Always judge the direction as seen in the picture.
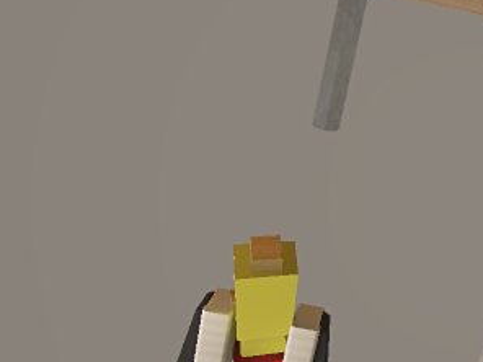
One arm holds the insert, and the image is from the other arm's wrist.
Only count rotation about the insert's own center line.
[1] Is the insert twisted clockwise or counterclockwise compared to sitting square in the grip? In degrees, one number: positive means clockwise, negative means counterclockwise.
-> -19
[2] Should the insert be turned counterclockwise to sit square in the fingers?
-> No
